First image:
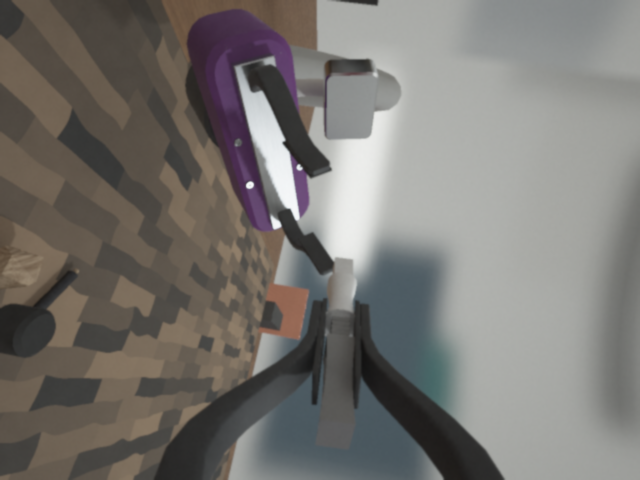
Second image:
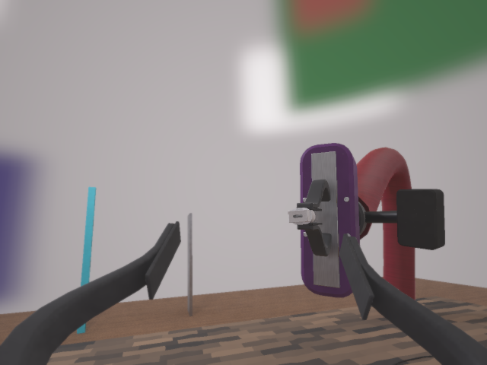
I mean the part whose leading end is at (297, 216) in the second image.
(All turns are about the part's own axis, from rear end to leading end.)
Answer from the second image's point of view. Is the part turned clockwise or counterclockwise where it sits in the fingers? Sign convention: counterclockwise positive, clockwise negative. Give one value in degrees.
5
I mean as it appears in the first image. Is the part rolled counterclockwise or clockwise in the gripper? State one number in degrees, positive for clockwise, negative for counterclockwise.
5
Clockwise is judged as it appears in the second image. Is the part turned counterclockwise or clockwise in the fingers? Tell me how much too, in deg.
Counterclockwise, 5 degrees
